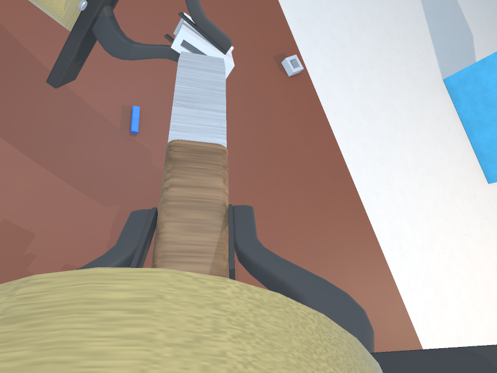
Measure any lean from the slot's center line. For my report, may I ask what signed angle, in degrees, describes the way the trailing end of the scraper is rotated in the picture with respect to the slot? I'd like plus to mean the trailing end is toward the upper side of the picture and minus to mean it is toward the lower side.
-20°

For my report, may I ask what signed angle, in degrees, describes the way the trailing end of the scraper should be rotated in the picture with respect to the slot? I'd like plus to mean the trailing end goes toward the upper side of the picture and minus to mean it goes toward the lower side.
+20°

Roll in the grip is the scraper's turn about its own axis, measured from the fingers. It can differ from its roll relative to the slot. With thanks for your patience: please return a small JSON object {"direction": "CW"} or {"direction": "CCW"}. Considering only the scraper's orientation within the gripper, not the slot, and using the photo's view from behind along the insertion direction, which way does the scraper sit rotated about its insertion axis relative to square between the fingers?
{"direction": "CW"}

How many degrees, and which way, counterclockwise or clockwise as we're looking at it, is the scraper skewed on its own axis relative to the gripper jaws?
12 degrees clockwise

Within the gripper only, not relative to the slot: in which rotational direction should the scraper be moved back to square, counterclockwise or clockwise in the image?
Counterclockwise

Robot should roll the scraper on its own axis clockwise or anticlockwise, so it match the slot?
clockwise

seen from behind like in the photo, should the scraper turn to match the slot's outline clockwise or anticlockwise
clockwise

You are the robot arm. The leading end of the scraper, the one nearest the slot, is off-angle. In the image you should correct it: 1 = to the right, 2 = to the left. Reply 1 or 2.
2

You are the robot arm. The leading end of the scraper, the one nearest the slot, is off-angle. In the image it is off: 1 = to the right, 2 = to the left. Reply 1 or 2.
1

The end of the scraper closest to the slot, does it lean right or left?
It leans right.

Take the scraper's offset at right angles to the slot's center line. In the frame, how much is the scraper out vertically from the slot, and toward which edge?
2.1 mm, toward the top edge
